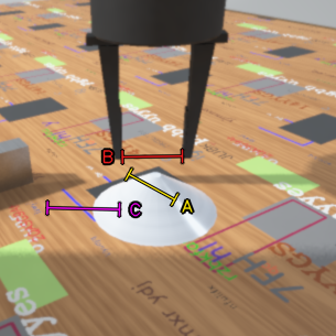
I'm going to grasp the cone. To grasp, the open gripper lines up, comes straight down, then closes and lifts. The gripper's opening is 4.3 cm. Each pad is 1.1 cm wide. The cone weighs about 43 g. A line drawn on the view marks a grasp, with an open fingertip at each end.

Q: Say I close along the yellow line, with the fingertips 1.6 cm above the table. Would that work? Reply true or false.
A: false
